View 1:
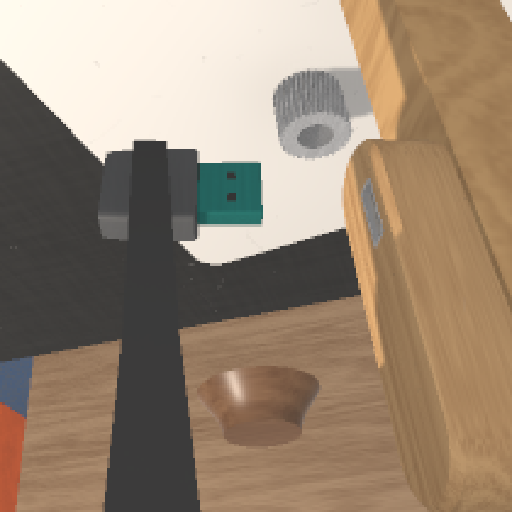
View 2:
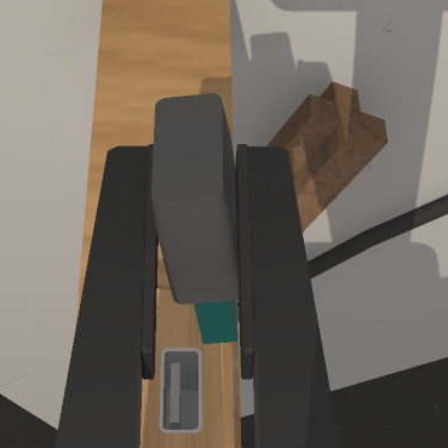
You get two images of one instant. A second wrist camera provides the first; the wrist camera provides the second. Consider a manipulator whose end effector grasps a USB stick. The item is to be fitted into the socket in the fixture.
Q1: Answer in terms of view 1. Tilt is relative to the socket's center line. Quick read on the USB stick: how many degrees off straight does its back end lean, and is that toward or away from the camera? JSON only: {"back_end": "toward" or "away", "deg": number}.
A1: {"back_end": "away", "deg": 8}
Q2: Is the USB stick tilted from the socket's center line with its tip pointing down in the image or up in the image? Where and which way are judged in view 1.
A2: up
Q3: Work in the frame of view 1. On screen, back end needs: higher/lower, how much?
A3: Higher, 2°
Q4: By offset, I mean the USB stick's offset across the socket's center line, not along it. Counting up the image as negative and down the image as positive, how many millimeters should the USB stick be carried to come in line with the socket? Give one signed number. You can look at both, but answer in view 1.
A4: +3.1 mm
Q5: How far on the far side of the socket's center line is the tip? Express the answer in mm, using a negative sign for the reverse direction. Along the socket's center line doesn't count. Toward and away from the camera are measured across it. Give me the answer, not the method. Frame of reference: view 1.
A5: -4.3
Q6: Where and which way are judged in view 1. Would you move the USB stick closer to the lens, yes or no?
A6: No
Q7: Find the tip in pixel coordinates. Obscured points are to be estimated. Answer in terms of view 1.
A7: (261, 193)
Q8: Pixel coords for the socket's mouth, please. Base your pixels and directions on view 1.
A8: (371, 212)
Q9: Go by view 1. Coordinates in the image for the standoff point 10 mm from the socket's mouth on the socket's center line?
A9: (321, 210)
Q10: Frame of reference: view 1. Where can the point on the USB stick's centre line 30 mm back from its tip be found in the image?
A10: (105, 194)
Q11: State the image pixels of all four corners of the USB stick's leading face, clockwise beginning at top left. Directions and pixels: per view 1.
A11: (260, 161), (263, 211), (262, 226), (259, 176)
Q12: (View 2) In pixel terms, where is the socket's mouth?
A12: (181, 389)
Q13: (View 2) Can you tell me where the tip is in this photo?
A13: (219, 305)
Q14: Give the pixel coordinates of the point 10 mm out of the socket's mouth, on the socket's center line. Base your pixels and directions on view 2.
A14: (180, 354)
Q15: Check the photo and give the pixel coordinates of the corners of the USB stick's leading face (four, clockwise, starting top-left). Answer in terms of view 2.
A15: (202, 269), (236, 267), (238, 342), (202, 345)
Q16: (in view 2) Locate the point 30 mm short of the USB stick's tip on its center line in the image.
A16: (187, 146)
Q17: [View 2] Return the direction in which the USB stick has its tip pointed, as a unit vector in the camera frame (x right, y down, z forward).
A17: [0.12, 0.70, 0.70]
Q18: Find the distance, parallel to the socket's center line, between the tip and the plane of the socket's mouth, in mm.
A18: 22.9 mm
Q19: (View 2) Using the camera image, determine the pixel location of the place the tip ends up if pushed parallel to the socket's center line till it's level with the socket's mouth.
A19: (217, 390)
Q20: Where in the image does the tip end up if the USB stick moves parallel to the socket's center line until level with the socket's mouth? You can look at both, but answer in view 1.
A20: (379, 196)
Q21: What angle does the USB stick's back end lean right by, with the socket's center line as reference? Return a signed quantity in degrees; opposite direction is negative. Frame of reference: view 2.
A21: -8
